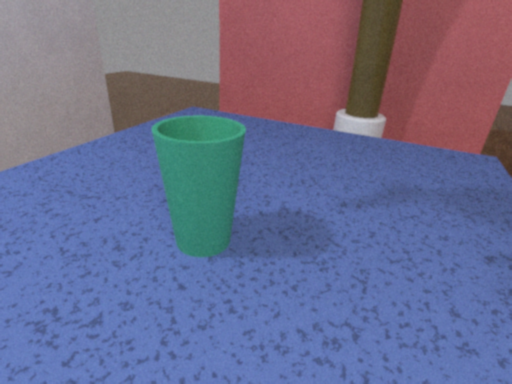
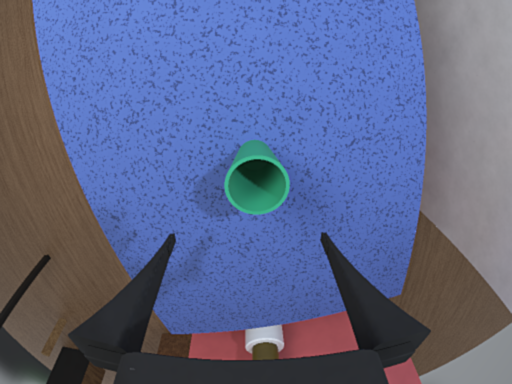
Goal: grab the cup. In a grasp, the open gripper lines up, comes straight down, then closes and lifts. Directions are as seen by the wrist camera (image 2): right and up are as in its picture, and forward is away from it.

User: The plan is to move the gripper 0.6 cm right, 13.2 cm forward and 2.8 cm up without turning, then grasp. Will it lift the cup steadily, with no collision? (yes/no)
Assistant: no

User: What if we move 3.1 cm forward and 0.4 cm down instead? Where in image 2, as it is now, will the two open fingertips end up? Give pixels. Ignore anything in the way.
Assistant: [188, 234] and [310, 233]

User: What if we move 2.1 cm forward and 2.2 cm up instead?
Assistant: [183, 200] and [313, 200]

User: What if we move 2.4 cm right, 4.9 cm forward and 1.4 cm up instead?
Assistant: [221, 209] and [333, 208]
